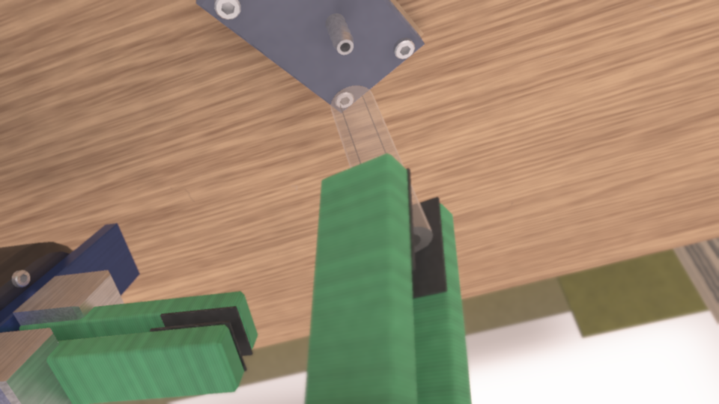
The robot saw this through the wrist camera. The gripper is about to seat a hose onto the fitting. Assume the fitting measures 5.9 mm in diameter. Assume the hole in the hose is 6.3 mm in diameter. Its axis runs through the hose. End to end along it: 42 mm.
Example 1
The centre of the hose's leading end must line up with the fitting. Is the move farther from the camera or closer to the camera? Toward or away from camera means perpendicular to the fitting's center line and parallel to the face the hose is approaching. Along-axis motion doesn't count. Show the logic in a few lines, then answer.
Leading end at (352, 103), fitting at (345, 47)
Gap along the axis ≈ 19.8 mm
Pushed straight on, it lands at (334, 56)
Its miss has a component of 4.2 px farther from the camera
Scale that way ≈ 3.08 px/mm
Offset = 4.2 / 3.08 = 1.4 mm
Answer: Closer
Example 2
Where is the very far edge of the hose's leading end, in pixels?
(358, 117)
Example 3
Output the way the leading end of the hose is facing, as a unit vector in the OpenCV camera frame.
[-0.26, -0.78, 0.58]
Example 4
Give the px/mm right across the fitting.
3.7
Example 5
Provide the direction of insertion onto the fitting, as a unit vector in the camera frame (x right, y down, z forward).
[-0.26, -0.78, 0.58]
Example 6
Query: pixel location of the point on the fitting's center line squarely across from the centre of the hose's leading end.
(364, 93)
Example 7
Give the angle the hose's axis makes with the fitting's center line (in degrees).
0
